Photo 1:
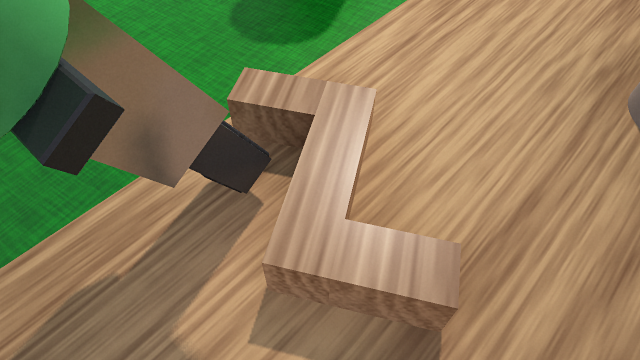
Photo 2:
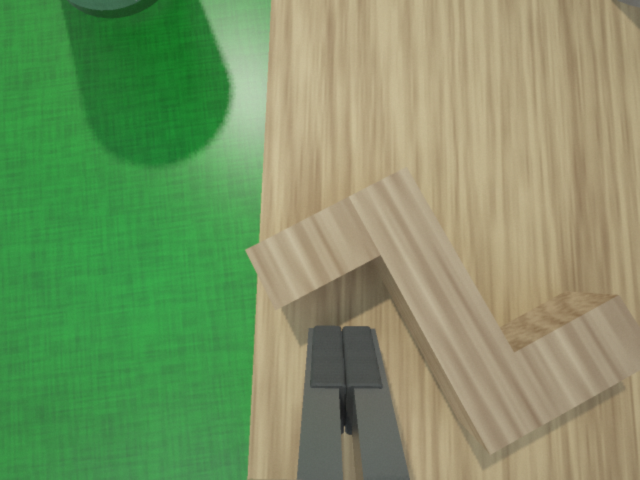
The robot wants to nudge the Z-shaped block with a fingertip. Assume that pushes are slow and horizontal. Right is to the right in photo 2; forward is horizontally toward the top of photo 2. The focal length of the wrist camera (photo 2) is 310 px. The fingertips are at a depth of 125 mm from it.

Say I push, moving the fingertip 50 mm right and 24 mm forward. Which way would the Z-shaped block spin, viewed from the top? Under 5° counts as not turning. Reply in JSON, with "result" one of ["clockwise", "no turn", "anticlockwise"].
{"result": "no turn"}
